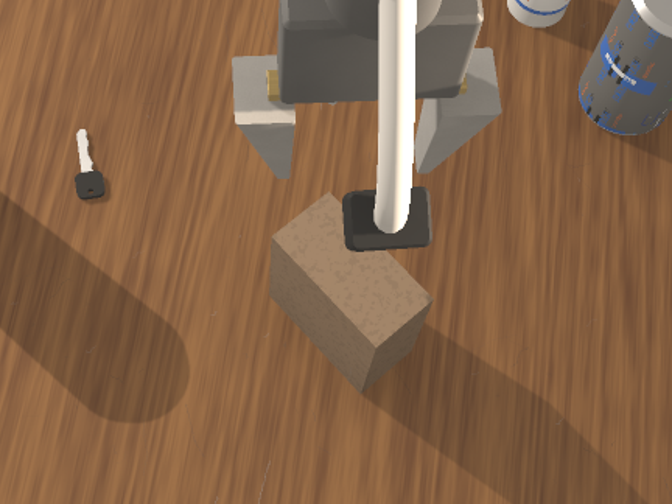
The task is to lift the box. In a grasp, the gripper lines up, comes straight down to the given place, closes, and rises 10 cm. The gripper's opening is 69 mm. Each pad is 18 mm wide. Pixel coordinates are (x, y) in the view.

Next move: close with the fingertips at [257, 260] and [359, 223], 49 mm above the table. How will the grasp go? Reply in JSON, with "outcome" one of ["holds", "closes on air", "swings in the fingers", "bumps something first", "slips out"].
{"outcome": "holds"}
